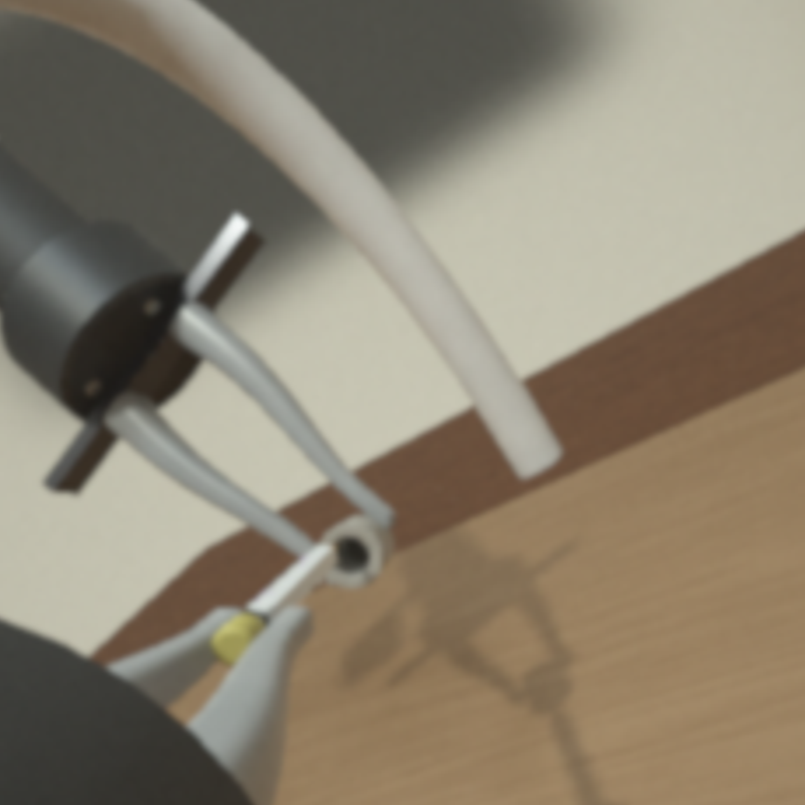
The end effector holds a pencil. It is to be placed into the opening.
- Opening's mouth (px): (350, 557)
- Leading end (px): (334, 547)
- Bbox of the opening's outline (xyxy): [331, 537, 370, 576]
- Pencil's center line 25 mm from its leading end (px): (318, 563)
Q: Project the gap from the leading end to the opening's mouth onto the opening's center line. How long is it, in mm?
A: Hard to tell when looking along the axis: roughly 0 to 8 mm. A look from the side would help.
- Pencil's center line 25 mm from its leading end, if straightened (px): (317, 560)
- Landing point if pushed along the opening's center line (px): (338, 545)
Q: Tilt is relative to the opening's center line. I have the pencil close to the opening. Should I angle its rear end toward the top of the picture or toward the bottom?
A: Top
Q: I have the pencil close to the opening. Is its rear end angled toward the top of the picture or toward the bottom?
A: Bottom
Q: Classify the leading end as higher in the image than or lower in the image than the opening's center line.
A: Higher
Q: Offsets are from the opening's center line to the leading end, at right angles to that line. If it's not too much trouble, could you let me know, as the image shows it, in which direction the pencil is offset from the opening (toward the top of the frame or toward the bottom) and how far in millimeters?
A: Toward the top of the frame, 3.7 mm
